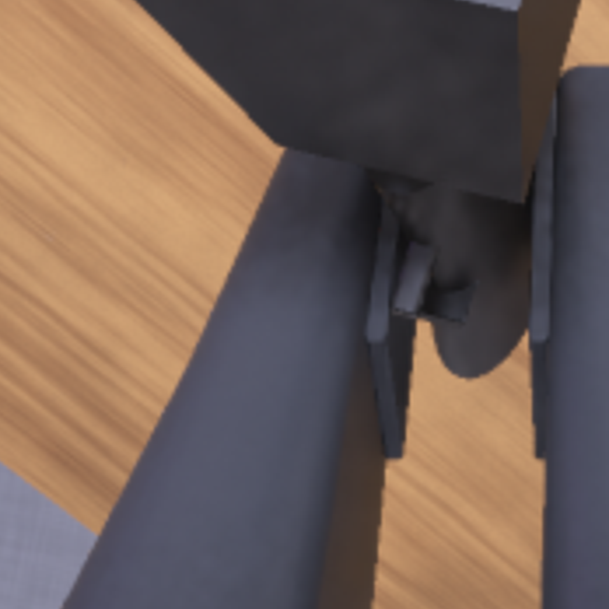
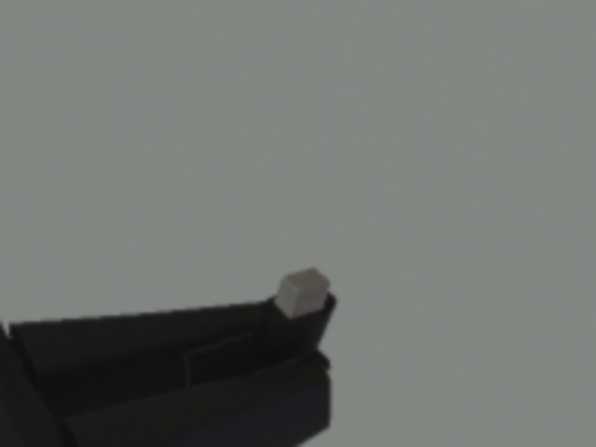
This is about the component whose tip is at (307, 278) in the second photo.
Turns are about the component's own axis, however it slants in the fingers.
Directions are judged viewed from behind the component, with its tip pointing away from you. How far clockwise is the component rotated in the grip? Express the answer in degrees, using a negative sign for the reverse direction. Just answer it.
+14.1
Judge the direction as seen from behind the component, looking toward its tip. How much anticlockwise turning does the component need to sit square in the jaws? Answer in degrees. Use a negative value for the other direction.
+14.1
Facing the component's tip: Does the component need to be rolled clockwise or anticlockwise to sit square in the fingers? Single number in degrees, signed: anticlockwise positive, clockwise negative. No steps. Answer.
-14.1
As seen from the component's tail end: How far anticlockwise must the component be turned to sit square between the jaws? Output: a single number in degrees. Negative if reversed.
+14.1
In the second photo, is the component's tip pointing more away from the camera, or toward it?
toward
